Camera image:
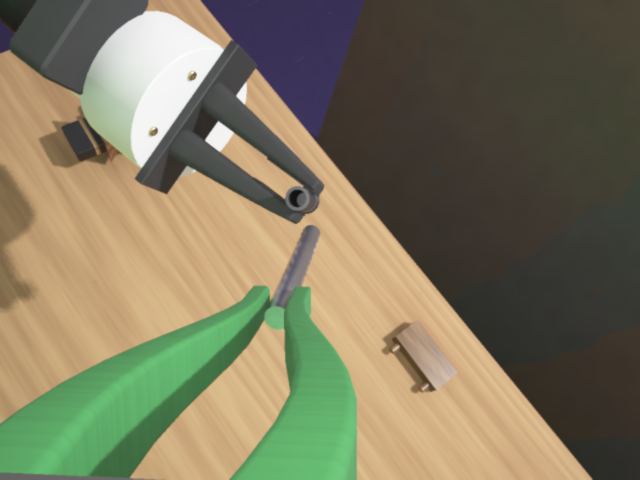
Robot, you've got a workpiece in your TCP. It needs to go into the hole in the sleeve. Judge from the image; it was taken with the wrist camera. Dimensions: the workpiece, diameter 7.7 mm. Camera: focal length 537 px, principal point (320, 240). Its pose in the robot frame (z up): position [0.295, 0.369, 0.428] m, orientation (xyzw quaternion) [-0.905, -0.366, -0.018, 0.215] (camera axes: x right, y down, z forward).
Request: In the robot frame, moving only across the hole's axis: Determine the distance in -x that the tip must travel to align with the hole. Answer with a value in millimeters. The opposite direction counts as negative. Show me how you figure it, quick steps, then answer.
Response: Move right ≈ -7.2 mm, along [0.74, 0.62, 0.26]
Move down in the image ≈ -15.1 mm, along [0.66, -0.62, -0.42]
x: -7.2 × 0.74 + -15.1 × 0.66 = -15.3 mm
Answer: 15.3

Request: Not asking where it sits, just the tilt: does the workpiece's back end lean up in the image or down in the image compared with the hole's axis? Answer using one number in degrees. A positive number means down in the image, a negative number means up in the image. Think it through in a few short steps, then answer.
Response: Tip at (311, 233)
50 mm back along its center line: (290, 284)
If it were straight, that would be at (297, 239)
The difference has a component of 46.0 px down in the image
At about 3.02 px/mm, that's 46.0 / 3.02 = 15.2 mm
Its back end leans asin(15.2 / 50) = 18° that way, so its tip points up in the image
Answer: 18

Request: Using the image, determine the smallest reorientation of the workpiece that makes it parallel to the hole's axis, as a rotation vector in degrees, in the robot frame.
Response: [-15, -9, -3]

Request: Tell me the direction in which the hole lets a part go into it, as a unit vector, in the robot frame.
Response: [-0.10, 0.48, -0.87]

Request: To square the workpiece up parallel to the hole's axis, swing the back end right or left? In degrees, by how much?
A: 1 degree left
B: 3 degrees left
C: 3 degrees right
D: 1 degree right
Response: C

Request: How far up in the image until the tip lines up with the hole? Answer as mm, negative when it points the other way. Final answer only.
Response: 15.1

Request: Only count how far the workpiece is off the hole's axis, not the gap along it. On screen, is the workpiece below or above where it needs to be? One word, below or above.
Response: below

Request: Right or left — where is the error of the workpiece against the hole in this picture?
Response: Right
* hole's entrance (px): (297, 198)
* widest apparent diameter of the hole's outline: 18 px
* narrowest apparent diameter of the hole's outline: 18 px
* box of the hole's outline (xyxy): [288, 189, 306, 207]
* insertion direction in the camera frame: [0.08, -0.05, 1.00]
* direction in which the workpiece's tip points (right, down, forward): [0.12, -0.35, 0.93]
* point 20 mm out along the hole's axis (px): (291, 196)

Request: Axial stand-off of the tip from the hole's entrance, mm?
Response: Hard to tell when looking along the axis: roughly 0 to 24 mm. A look from the side would settle it.
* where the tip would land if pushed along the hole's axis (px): (313, 232)
